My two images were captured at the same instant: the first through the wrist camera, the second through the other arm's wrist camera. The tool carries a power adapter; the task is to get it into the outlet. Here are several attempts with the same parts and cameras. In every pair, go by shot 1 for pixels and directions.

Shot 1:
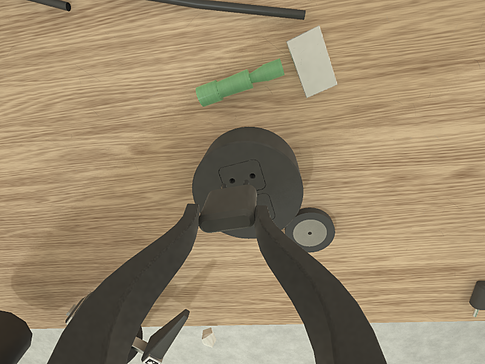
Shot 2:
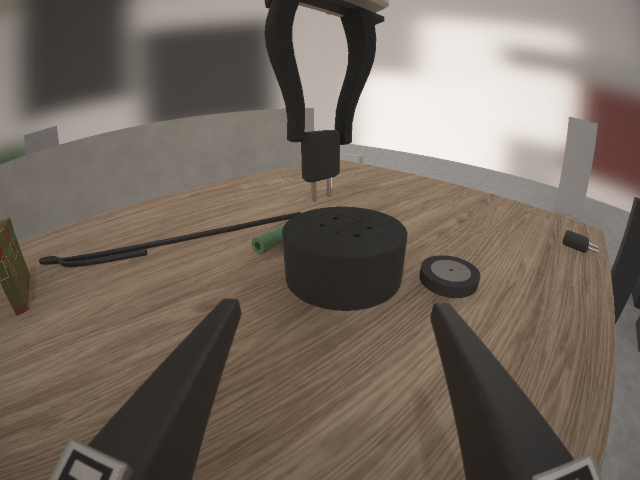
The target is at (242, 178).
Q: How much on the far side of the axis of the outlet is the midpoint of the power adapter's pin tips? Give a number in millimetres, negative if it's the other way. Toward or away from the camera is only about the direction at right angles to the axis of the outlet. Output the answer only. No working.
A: -4.1
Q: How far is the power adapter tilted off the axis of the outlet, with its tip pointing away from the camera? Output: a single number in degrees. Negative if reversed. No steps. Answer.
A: 0
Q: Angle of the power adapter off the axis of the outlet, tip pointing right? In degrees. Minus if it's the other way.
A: 0
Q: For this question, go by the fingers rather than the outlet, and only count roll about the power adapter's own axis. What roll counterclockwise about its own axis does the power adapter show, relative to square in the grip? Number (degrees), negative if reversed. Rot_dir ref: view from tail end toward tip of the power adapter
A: 16
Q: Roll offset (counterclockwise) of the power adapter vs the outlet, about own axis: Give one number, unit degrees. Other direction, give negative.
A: -4

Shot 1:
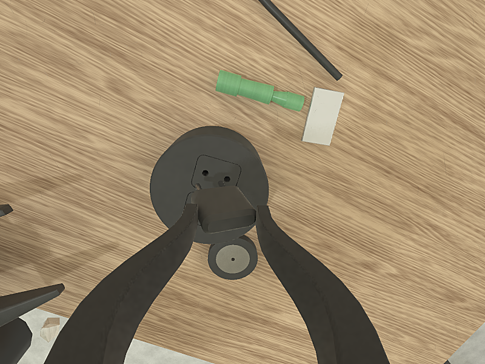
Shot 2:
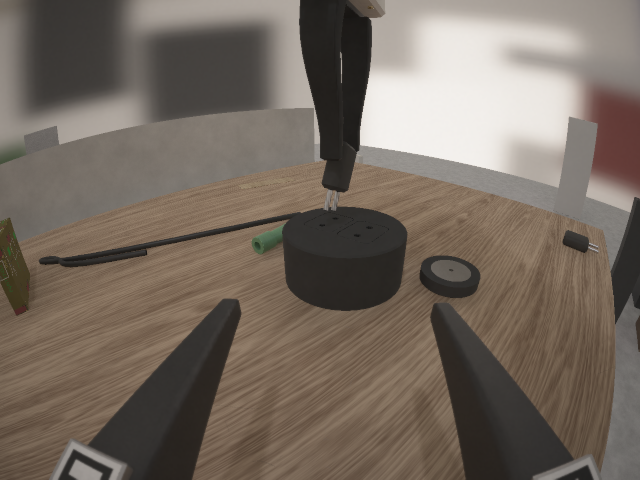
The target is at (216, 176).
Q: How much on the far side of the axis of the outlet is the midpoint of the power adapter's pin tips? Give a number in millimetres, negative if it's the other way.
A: 3.5
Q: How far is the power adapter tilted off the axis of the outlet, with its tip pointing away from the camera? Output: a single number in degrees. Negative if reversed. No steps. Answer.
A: -4
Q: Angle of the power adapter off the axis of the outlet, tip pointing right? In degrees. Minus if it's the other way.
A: -20
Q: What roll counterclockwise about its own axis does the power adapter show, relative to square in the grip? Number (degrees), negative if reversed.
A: -1
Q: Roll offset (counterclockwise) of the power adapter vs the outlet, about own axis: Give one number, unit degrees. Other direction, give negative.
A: 15

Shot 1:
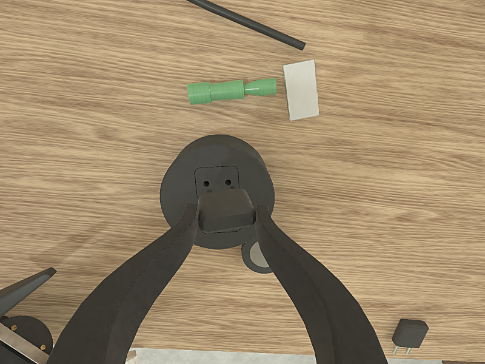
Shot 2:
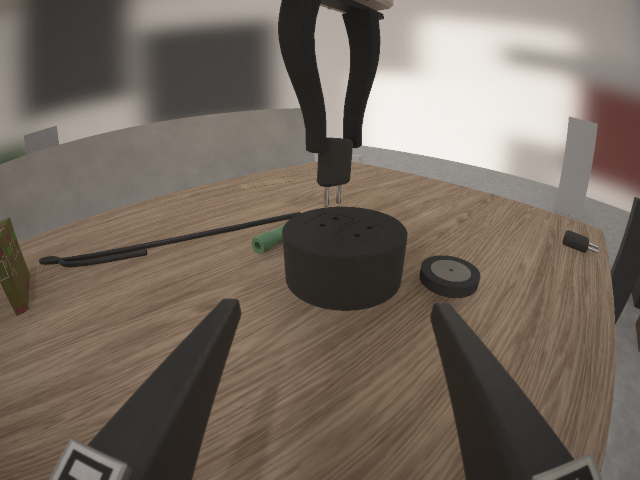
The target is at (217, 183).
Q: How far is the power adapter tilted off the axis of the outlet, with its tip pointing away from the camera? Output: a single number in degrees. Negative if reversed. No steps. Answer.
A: 1
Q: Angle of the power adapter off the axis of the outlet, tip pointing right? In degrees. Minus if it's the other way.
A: -7
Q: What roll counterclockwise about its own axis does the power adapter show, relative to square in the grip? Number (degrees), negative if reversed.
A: 8
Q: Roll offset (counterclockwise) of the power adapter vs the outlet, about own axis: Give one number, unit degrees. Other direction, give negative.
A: 3

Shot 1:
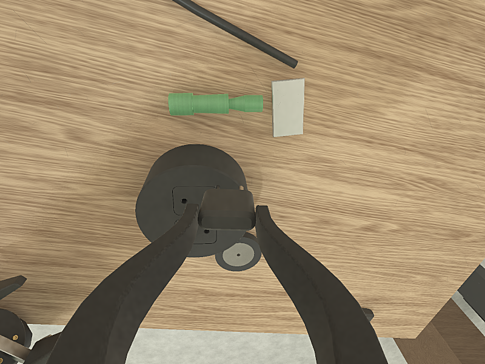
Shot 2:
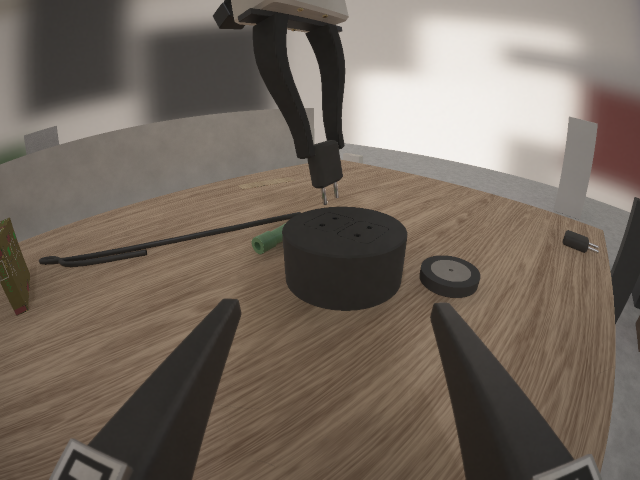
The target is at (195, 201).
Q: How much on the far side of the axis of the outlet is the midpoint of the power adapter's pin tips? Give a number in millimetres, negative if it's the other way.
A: -18.8
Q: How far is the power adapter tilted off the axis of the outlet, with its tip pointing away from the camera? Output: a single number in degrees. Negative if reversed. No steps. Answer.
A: 8
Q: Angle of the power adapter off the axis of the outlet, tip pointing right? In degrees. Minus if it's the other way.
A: 5
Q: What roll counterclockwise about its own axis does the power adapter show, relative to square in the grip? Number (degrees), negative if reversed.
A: 0
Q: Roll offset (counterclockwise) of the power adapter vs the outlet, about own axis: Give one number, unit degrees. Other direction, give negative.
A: 0
